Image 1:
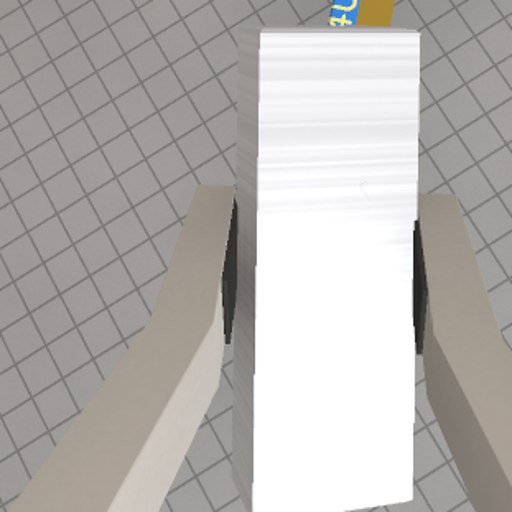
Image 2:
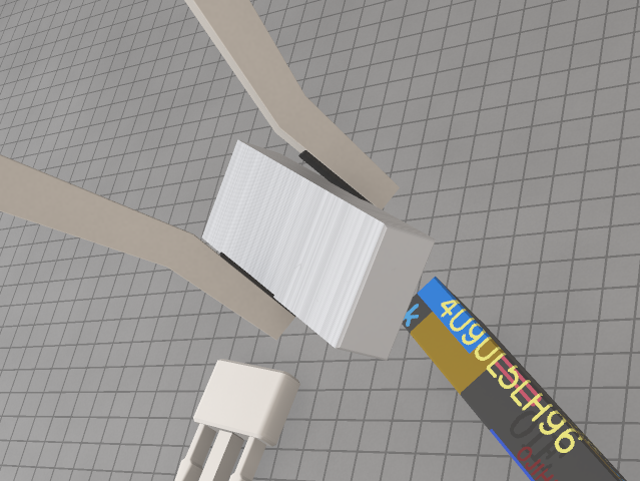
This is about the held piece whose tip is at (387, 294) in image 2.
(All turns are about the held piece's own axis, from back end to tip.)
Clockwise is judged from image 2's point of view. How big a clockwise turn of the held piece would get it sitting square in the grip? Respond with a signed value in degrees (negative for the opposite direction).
21
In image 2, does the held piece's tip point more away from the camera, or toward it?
toward
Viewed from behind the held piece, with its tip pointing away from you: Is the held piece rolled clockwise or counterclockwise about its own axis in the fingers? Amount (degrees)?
21 degrees clockwise
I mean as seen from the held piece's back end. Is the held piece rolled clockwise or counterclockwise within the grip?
clockwise
